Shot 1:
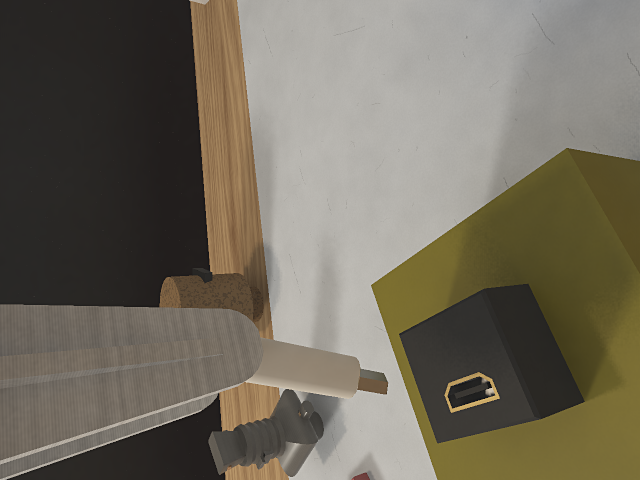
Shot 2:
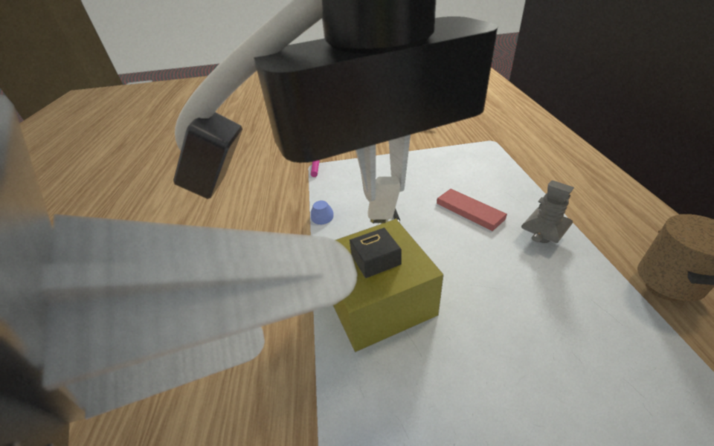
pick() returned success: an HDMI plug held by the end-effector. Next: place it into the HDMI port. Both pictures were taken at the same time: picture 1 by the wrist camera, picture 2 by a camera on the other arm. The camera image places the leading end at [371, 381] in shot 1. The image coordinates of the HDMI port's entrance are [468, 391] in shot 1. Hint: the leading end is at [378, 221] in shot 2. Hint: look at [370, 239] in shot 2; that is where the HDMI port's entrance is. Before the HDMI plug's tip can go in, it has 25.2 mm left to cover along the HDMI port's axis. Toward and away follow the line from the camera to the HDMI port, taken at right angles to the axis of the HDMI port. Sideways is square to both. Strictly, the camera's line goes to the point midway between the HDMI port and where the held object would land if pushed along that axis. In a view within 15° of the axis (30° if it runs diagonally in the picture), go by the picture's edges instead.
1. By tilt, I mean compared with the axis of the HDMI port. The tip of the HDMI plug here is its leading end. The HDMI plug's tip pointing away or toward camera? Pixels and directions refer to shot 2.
away
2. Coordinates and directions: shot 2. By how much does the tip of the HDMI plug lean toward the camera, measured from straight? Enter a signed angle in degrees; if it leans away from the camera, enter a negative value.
-17°
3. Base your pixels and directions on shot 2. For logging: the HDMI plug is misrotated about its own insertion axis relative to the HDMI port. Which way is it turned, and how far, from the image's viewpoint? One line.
clockwise 20 degrees
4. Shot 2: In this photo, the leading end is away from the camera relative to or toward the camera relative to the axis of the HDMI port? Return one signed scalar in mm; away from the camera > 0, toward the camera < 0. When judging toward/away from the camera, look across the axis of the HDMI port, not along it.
-5.8
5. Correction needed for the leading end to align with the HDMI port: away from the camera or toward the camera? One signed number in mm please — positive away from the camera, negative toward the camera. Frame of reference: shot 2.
5.8
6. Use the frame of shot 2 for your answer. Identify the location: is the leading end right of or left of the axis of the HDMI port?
right
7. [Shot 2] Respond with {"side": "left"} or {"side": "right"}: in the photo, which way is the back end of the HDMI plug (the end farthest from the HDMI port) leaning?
{"side": "right"}
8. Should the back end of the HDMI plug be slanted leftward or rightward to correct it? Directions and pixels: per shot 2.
It should be slanted leftward.
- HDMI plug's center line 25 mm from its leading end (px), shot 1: [274, 363]
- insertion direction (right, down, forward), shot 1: [0.83, -0.01, 0.56]
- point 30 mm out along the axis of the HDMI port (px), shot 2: [368, 212]
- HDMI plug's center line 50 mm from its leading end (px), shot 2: [387, 180]
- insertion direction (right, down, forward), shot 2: [0.08, 0.76, 0.64]
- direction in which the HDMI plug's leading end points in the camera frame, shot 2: [-0.07, 0.54, 0.84]
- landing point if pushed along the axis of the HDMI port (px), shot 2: [379, 244]
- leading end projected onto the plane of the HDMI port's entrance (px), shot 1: [444, 364]
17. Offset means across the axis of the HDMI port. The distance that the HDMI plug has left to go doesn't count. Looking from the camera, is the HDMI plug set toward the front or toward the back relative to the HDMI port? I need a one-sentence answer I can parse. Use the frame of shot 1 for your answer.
It is set toward the back.
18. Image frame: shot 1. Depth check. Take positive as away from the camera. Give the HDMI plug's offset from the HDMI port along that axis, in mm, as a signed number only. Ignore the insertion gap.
+5.0
